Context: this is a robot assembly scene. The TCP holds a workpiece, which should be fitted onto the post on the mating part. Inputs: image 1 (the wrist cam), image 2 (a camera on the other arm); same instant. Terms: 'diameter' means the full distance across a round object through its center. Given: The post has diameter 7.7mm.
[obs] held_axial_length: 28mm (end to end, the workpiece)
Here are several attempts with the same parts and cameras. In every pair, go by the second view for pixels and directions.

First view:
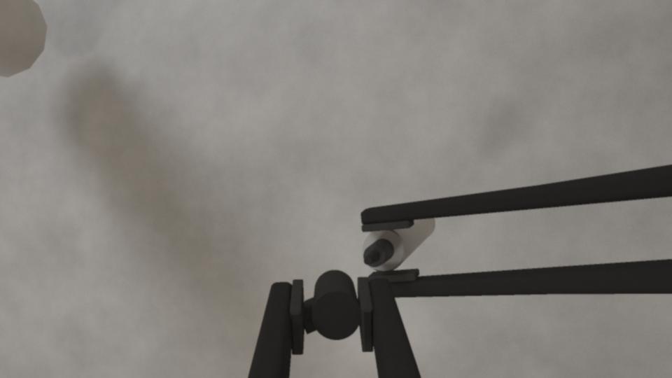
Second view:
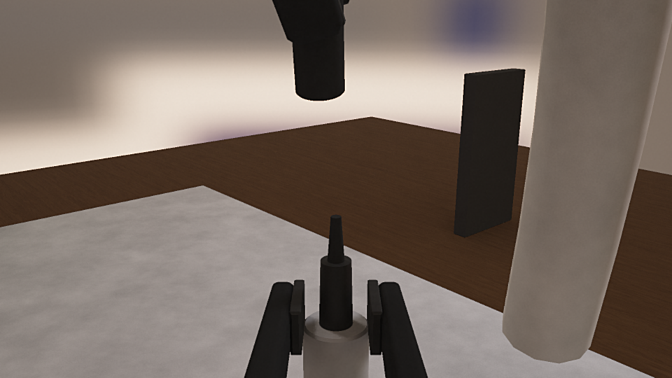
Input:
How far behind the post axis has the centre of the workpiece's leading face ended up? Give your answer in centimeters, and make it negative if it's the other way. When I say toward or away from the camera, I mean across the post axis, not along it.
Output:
0.36

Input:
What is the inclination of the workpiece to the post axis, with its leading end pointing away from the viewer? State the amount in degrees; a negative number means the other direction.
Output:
15

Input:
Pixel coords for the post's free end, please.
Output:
(336, 216)

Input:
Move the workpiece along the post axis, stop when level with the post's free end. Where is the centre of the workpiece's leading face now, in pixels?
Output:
(321, 211)

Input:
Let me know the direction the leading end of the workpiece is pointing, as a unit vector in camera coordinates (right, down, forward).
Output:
[0.03, 0.85, 0.53]

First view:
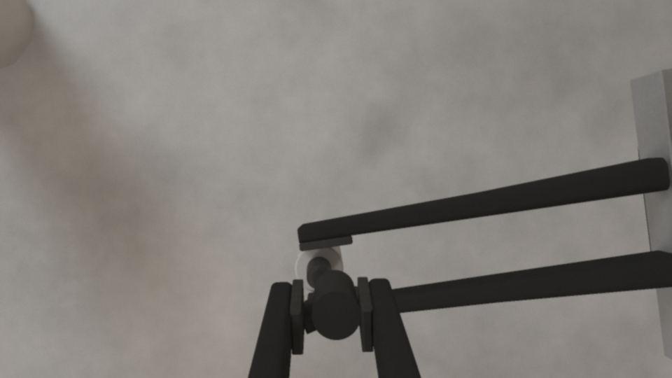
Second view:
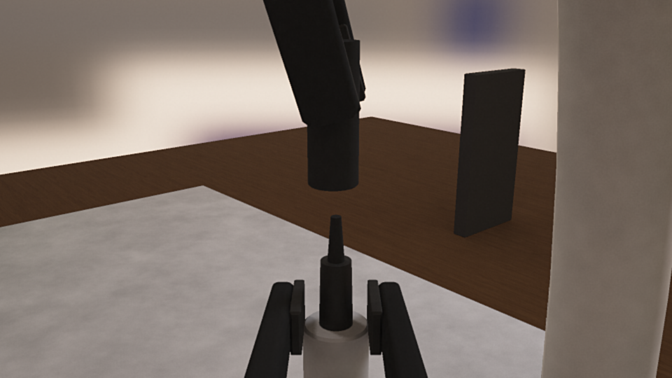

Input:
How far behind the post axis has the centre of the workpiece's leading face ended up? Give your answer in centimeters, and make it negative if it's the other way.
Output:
-0.43

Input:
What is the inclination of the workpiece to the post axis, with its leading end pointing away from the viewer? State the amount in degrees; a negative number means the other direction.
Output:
0

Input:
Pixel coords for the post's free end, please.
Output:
(336, 216)

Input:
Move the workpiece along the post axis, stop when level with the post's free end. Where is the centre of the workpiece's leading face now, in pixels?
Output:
(333, 223)

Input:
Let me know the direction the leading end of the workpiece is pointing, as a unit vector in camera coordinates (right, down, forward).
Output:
[0.00, 0.96, 0.29]

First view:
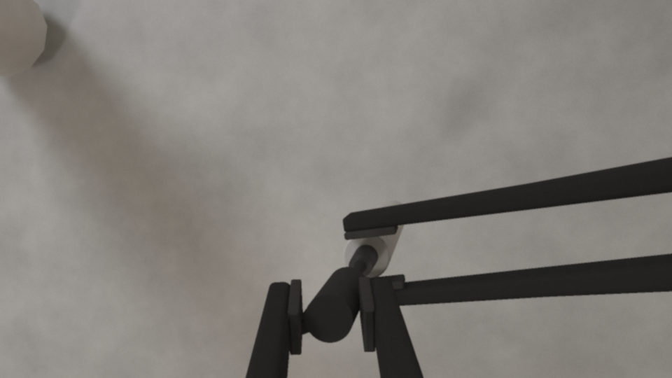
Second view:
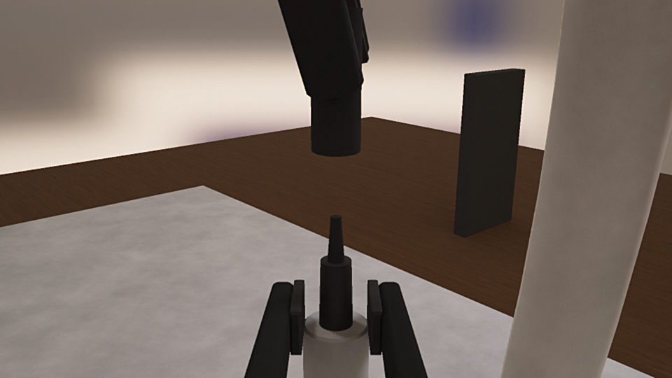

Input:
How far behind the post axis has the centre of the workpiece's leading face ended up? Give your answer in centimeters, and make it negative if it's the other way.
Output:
0.00

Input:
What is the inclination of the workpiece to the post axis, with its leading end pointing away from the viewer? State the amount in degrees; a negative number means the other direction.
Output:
0

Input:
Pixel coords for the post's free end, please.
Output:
(336, 216)

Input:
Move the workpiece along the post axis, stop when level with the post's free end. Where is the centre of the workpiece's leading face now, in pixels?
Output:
(336, 216)

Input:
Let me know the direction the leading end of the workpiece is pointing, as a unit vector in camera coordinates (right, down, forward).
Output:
[0.00, 0.96, 0.29]
